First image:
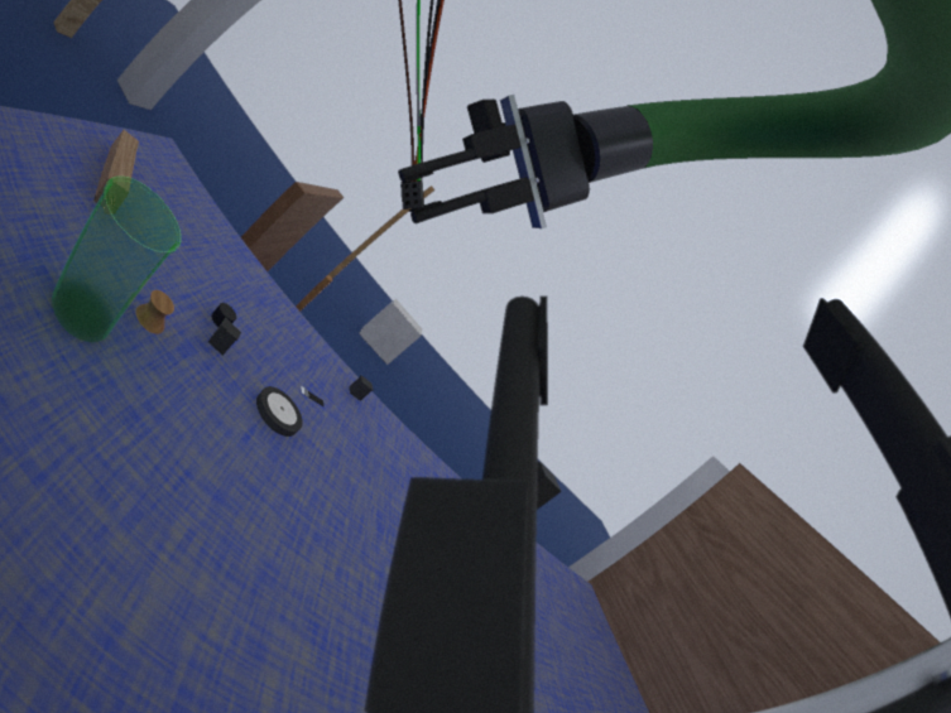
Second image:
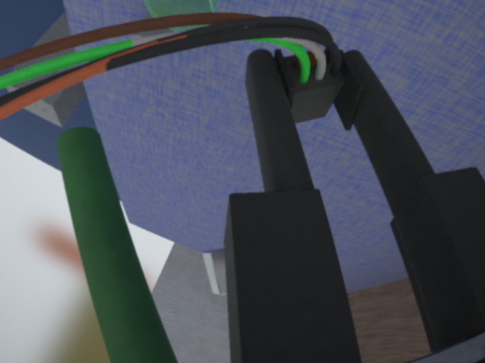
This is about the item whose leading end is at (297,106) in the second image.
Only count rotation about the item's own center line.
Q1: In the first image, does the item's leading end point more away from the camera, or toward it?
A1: toward

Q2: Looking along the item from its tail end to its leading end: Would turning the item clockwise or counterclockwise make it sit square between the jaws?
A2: clockwise

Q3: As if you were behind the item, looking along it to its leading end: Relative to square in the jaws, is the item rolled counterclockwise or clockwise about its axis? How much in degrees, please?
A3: counterclockwise, 11°
